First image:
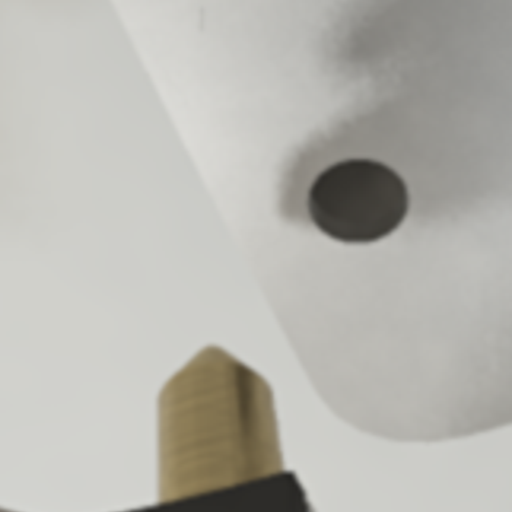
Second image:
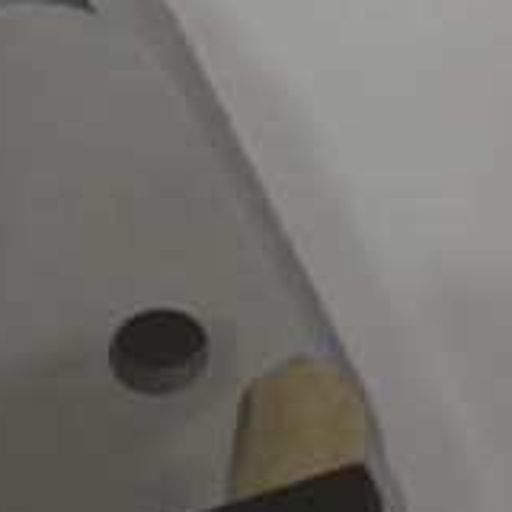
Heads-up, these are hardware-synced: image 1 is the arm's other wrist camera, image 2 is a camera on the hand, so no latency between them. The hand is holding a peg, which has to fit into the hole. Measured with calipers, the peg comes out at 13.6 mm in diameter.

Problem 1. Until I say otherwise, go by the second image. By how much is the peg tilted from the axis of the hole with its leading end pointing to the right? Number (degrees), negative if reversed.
11
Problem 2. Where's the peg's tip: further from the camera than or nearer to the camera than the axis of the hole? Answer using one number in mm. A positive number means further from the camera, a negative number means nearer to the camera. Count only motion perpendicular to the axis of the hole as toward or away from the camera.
-11
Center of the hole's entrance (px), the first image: [358, 202]
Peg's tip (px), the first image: [212, 355]
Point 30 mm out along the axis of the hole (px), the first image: [360, 356]
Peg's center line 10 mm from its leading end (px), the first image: [216, 414]
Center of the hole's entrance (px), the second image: [159, 352]
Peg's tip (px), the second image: [304, 366]
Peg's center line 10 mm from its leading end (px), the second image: [299, 434]
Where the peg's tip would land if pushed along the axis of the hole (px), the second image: [283, 268]
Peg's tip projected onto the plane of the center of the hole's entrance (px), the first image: [231, 262]
